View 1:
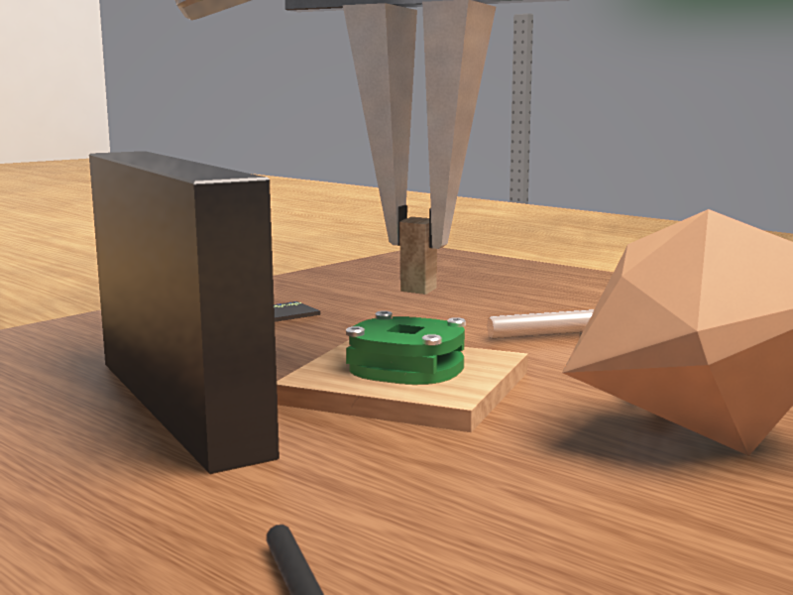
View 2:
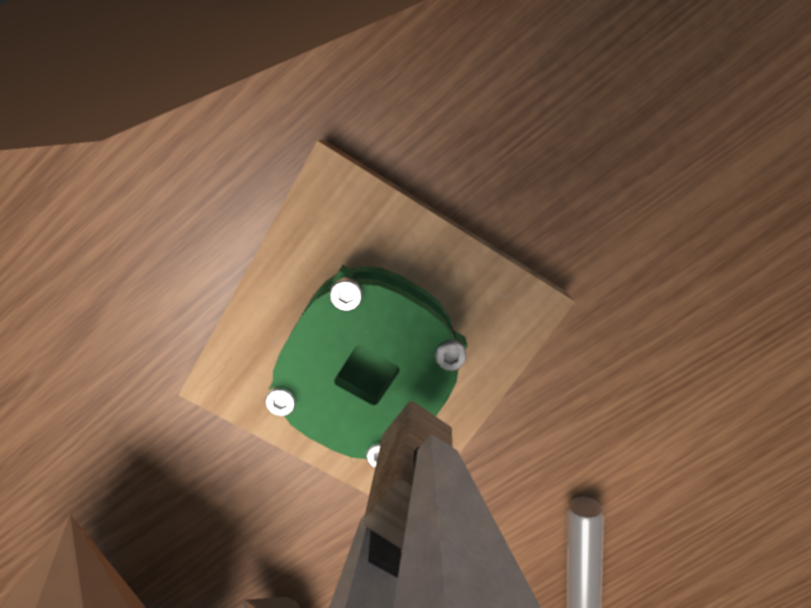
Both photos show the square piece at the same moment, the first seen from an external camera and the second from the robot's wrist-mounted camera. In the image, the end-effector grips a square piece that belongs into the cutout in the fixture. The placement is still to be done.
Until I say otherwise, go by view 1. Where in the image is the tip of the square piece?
(418, 289)

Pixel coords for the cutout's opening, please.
(405, 329)

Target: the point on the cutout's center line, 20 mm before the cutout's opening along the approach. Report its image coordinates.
(405, 273)

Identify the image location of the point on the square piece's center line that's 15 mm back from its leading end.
(418, 248)

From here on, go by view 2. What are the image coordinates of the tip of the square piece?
(416, 433)

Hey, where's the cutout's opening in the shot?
(366, 375)

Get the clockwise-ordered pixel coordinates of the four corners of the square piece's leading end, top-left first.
(410, 399), (454, 428), (423, 465), (380, 437)

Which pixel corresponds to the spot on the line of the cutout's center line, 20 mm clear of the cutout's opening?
(358, 424)

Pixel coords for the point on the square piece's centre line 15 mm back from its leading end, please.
(411, 478)

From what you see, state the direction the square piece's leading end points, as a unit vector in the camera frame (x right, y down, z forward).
[0.08, -0.31, 0.95]

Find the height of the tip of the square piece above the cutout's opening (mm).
11.9 mm

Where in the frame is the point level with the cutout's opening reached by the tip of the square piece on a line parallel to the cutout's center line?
(416, 403)

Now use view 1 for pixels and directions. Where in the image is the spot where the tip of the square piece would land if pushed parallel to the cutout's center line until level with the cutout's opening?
(418, 321)

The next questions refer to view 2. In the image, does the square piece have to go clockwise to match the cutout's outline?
No.

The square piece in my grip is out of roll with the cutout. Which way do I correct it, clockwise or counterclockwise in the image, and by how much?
Counterclockwise, by 3°.

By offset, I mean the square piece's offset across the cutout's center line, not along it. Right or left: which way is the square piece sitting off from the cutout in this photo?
right

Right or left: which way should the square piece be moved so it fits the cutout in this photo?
left

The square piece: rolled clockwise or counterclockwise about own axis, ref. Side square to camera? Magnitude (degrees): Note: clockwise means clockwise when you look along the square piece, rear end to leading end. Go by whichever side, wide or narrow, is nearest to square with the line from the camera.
clockwise, 30°

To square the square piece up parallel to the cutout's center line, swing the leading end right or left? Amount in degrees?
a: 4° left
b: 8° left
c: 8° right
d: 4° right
a

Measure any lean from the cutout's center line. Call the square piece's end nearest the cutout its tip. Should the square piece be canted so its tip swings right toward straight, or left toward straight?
Left

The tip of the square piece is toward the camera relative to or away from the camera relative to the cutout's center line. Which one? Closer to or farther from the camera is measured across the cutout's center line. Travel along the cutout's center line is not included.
away

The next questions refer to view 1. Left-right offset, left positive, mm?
-4.6 mm

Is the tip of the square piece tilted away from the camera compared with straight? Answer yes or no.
yes
